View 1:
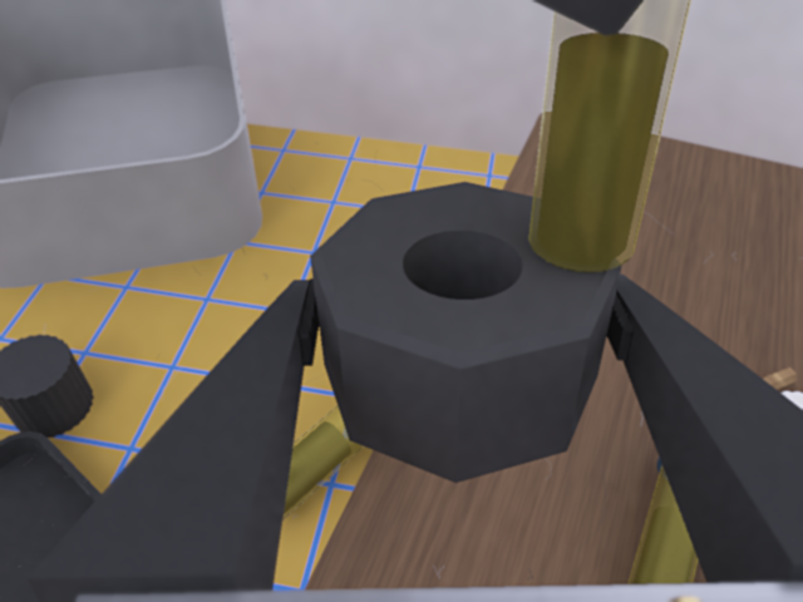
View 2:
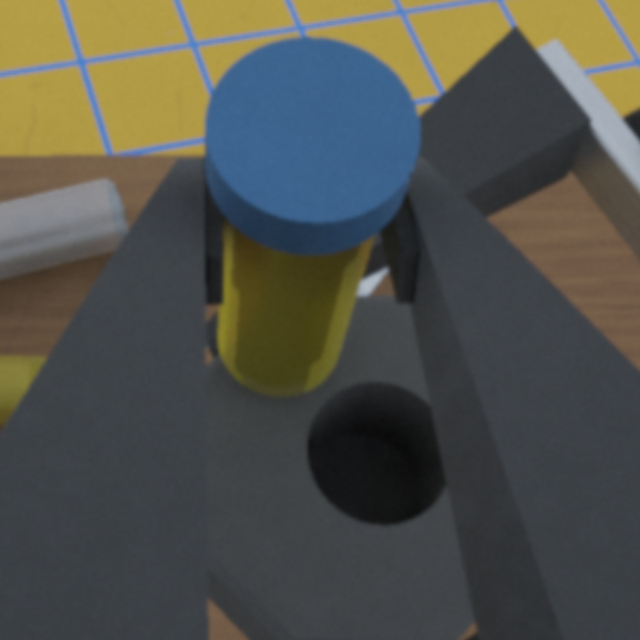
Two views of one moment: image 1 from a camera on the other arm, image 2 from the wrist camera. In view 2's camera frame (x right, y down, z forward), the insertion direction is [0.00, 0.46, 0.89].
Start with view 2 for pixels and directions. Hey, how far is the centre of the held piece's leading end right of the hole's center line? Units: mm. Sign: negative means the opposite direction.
-20
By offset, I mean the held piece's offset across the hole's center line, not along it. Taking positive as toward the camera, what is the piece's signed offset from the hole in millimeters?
-12 mm
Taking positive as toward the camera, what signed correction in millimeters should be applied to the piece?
+12 mm
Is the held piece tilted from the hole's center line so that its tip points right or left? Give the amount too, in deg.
0°
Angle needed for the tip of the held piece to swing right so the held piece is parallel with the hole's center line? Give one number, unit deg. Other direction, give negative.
0
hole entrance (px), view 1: (462, 262)
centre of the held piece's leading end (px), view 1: (580, 245)
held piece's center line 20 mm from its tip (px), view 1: (596, 148)
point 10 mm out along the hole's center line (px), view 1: (464, 216)
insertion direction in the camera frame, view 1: [0.02, 0.78, 0.62]
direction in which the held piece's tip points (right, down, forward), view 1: [0.02, 0.78, 0.62]
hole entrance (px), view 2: (379, 451)
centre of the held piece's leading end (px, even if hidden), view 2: (279, 339)
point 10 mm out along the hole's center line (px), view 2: (388, 433)
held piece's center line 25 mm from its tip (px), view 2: (288, 277)
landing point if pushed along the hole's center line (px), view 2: (279, 339)
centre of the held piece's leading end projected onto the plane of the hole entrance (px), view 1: (580, 245)
